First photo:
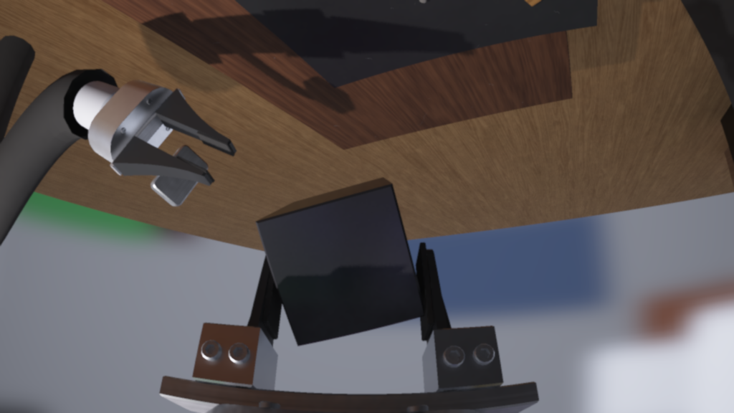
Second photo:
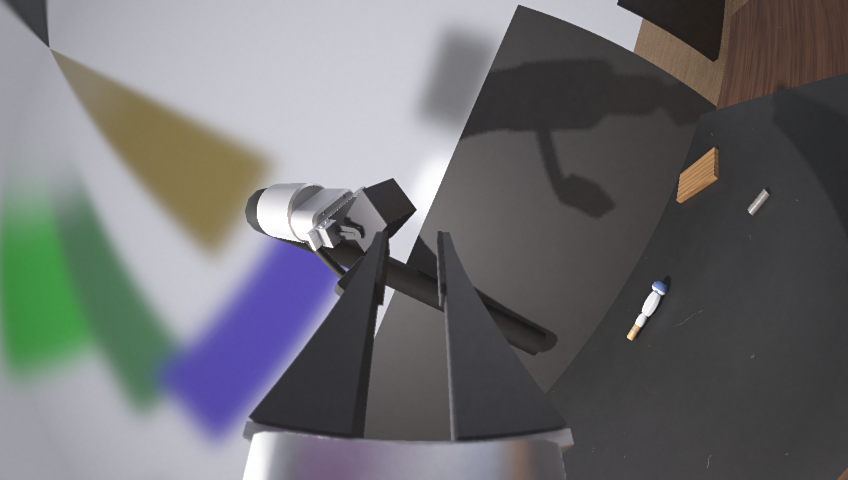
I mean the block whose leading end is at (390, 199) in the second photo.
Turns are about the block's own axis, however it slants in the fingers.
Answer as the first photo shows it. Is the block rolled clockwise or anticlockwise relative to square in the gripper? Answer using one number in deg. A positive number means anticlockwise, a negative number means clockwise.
15

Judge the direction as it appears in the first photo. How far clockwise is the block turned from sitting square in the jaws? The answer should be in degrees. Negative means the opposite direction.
-15

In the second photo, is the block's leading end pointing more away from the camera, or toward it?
toward
